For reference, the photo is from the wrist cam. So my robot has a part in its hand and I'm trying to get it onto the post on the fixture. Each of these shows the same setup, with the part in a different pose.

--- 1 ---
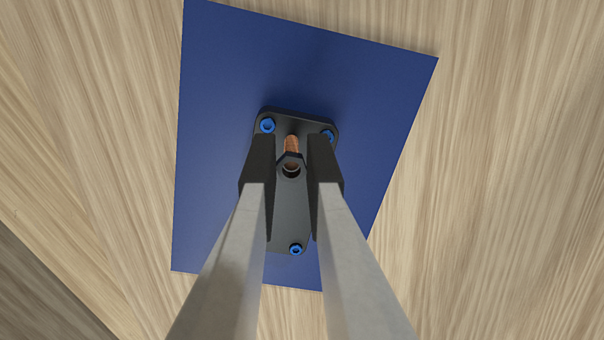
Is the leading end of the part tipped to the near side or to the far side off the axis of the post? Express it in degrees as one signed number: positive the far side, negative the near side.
0
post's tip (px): [291, 163]

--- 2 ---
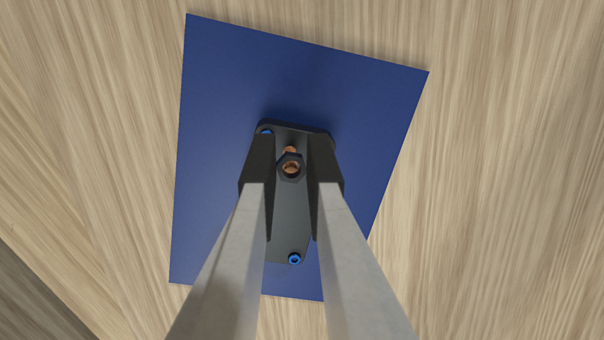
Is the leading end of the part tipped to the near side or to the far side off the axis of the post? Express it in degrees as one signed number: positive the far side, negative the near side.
3
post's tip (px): [290, 174]

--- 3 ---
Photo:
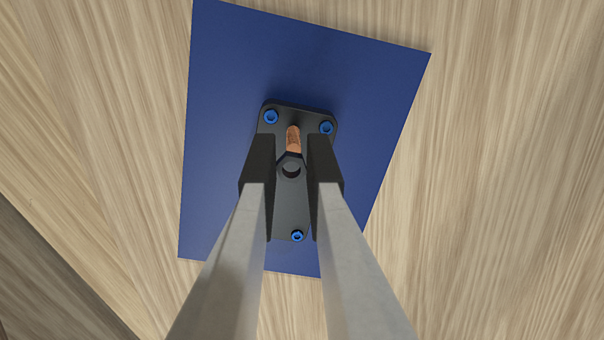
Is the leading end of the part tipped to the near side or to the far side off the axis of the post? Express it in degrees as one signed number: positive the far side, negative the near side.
0
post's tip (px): [293, 150]

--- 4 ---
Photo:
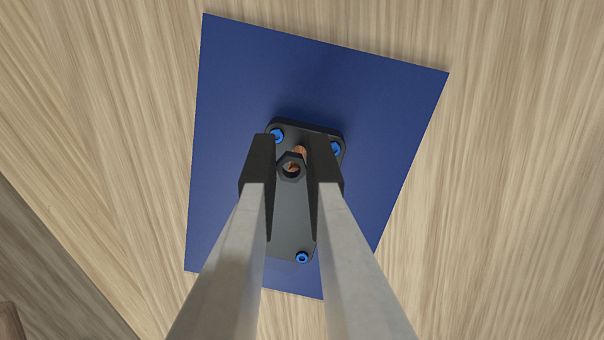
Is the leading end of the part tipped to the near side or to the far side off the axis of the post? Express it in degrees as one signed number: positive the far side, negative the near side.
0
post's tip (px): [295, 174]

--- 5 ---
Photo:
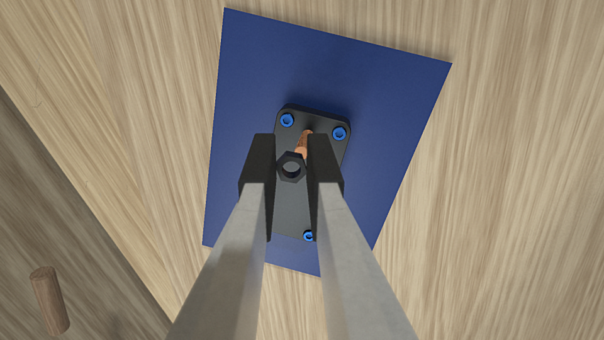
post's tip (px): [301, 153]

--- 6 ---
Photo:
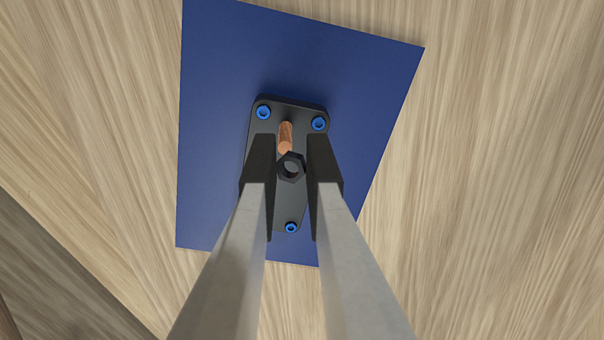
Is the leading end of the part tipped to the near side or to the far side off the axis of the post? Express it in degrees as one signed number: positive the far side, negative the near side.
4
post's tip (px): [284, 148]
